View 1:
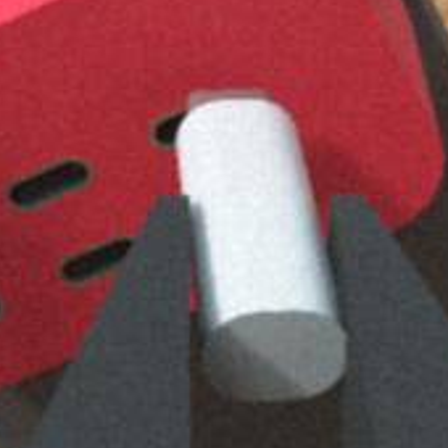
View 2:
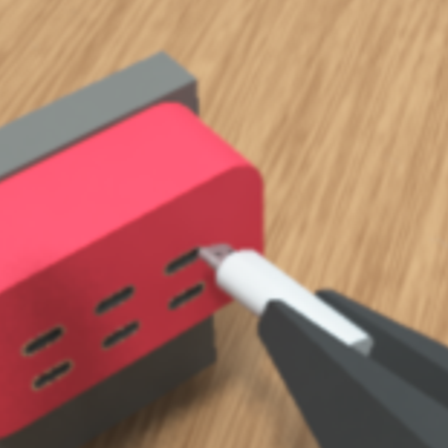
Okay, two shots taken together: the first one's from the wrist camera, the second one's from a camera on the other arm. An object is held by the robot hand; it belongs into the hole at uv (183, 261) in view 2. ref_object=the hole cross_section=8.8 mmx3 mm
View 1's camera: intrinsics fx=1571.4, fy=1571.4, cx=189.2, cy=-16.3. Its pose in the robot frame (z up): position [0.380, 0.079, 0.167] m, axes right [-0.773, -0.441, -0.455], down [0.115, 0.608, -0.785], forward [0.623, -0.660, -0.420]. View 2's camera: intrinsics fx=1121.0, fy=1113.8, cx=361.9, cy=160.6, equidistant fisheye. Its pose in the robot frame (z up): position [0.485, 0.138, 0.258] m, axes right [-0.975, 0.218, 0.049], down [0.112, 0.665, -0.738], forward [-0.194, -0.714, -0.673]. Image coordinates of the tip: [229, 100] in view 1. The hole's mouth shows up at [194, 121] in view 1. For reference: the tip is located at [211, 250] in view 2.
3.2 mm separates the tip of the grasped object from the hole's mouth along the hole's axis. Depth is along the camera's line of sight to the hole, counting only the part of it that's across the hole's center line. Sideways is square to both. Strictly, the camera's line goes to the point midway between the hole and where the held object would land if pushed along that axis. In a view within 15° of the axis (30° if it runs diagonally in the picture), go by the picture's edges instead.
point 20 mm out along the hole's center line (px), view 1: [194, 245]
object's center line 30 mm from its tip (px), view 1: [263, 284]
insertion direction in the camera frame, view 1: [0.00, -0.47, 0.88]
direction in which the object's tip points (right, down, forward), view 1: [-0.07, -0.42, 0.90]
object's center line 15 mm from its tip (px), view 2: [263, 289]
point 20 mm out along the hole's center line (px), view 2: [243, 319]
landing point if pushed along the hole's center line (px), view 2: [202, 241]
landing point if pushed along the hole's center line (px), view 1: [229, 82]
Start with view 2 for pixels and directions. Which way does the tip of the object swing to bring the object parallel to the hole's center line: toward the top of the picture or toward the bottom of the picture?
up
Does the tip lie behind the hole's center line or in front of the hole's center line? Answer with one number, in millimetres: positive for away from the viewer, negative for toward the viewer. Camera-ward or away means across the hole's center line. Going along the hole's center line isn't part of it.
0.0
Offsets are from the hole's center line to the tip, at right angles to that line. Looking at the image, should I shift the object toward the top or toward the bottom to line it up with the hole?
Shift it toward the bottom of the image.
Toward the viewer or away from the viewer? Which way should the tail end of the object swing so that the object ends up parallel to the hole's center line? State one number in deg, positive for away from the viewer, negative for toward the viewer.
-1
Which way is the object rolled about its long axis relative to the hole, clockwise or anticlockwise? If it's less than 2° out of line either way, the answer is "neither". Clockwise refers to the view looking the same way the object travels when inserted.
clockwise
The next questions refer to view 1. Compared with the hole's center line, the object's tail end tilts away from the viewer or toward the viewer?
toward
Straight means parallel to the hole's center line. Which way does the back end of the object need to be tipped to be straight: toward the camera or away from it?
The back end needs to be tipped away from the camera.
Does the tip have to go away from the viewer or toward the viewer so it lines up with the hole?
away
